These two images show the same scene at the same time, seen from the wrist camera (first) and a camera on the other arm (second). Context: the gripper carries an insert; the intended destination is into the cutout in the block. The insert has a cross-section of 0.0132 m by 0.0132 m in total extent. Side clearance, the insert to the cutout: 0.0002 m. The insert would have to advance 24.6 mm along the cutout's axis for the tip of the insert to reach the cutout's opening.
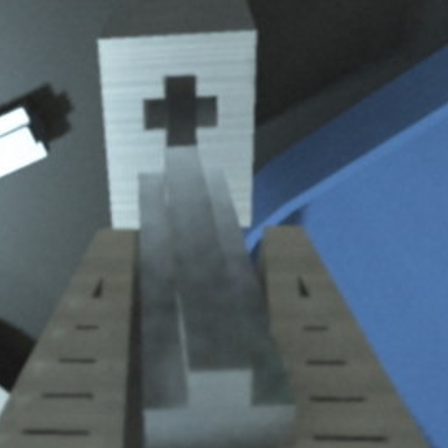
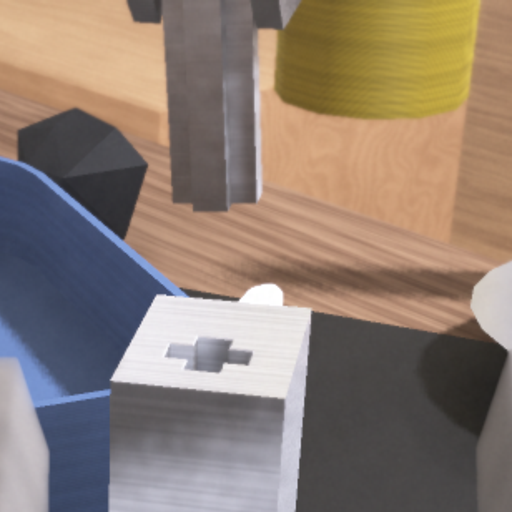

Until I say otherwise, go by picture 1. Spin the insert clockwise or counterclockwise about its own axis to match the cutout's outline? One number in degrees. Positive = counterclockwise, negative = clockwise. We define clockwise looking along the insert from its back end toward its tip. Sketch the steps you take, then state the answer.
Across its tip, its midline runs from (138, 189) to (222, 184)
Matched to the cutout, that would run from (138, 189) to (222, 184)
So it's rolled about 0°
Answer: 0
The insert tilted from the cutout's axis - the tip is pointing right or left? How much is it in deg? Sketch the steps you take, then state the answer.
Tip at (180, 187)
50 mm back along its center line: (210, 375)
If it were straight, that would be at (170, 382)
The difference has a component of 39.2 px right
At about 10.1 px/mm, that's 39.2 / 10.1 = 3.9 mm
Its back end leans asin(3.9 / 50) = 4° that way, so its tip points left
Answer: 4° left
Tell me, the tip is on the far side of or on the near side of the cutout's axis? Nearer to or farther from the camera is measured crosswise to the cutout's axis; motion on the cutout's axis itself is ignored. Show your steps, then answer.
Picture 1: tip at (180, 187), cutout at (180, 113)
Picture 2: tip at (217, 198), cutout at (208, 353)
Let g be the gap along the axis, d the offset away from picture 1's camera, and s the offset to the right in picture 1
s ≈ 0.6 mm
In picture 1 it looks 11.2 mm out along the axis: 0.3 g + 0.95 d - 0.01 s = 11.2
In picture 2 it looks 24.2 mm out along the axis: 0.91 g + 0.39 d + 0.09 s = 24.2
Solving: g = 24.8 mm, d = 4.0 mm
Answer: Far side
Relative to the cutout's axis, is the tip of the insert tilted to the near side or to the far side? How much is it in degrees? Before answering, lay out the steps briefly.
If it were straight, the insert would be seen about 23° from end-on
It's seen about 22° from end-on
Its back end leans 23 - 22 = 1° to the near side, so its tip points to the far side
Answer: 1° to the far side
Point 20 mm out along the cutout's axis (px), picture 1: (178, 151)
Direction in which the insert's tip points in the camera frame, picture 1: [0.03, -0.50, 0.86]
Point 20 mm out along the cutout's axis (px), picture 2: (213, 235)
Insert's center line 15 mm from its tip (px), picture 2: (213, 102)
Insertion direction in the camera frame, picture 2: [0.01, 0.87, 0.49]
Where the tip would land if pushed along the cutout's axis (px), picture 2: (210, 343)
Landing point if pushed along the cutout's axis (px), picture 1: (182, 135)
